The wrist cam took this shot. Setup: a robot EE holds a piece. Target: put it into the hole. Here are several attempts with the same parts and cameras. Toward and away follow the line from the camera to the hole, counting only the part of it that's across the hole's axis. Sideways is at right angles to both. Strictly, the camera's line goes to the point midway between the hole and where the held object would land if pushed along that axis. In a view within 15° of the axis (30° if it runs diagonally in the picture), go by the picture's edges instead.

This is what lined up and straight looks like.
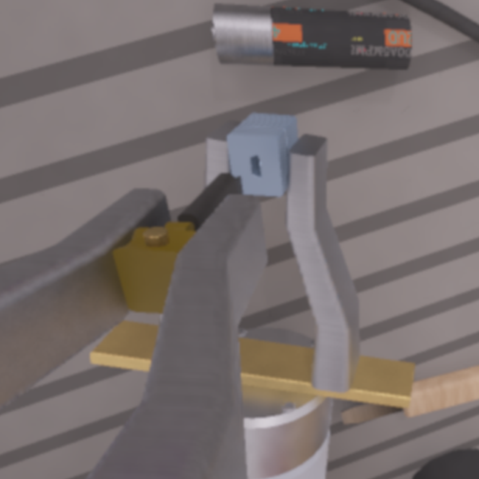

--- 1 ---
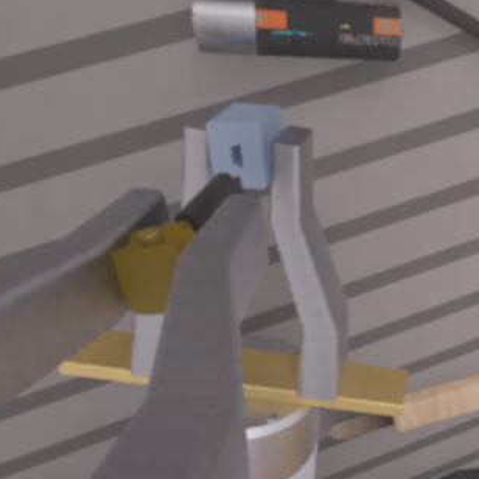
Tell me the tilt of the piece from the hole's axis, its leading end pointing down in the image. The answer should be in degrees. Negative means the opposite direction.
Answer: -2

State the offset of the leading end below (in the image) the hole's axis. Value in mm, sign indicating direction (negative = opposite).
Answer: 7.2

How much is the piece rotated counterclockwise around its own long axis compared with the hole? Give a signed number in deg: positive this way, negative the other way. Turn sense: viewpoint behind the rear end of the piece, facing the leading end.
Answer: 7
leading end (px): (238, 185)
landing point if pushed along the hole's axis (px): (245, 177)
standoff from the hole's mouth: 6.7 mm

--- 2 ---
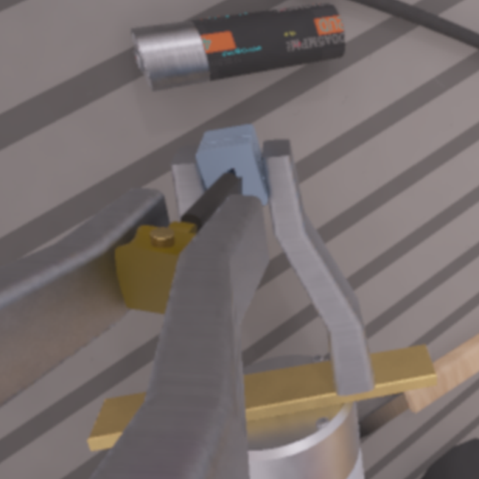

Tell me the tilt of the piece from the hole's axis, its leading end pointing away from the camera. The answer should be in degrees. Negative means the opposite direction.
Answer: -8

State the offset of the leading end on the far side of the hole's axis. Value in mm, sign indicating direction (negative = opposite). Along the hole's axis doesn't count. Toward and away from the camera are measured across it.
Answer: -1.0

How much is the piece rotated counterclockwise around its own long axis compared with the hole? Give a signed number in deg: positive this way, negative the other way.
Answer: -18
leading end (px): (238, 185)
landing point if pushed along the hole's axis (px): (239, 178)
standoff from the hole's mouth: 6.2 mm

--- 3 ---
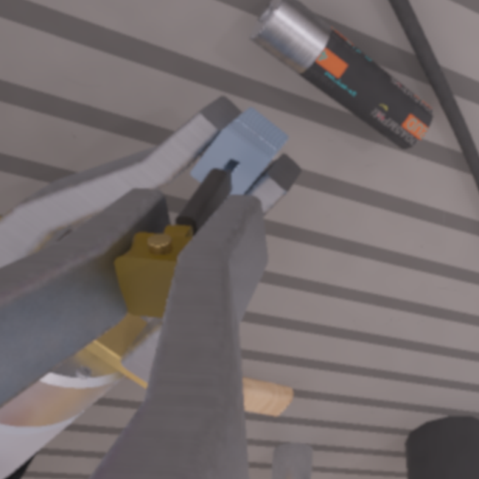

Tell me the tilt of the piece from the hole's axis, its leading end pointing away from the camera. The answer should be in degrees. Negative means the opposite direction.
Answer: -1

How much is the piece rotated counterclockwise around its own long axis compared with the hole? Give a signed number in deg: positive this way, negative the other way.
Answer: 34
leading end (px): (227, 179)
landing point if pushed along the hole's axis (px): (235, 170)
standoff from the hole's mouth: 6.5 mm

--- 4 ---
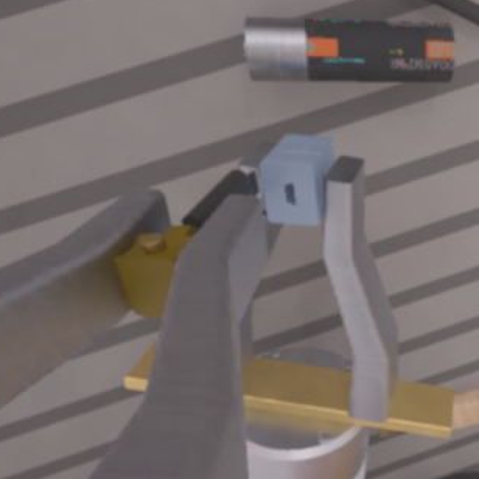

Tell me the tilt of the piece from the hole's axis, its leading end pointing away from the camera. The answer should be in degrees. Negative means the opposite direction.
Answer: -4

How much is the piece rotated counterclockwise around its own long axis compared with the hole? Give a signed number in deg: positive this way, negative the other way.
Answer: 4
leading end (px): (253, 180)
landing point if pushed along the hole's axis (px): (254, 180)
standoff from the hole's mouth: 0.3 mm

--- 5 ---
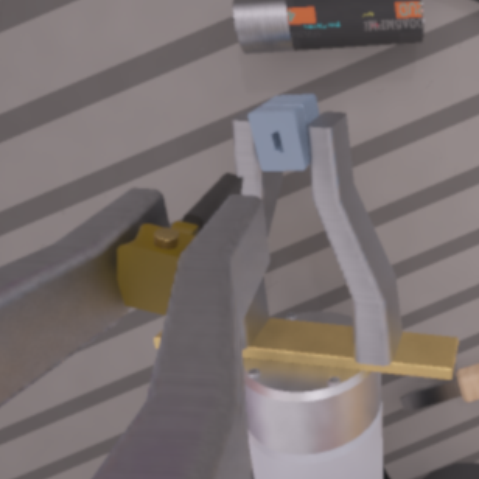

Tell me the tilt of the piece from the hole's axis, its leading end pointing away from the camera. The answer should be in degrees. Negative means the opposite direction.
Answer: 3

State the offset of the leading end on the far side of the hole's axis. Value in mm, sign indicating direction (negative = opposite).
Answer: 4.4

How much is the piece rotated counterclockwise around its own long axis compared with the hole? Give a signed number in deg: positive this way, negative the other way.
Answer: -21
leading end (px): (238, 185)
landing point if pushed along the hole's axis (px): (273, 154)
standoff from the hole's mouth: 27.5 mm
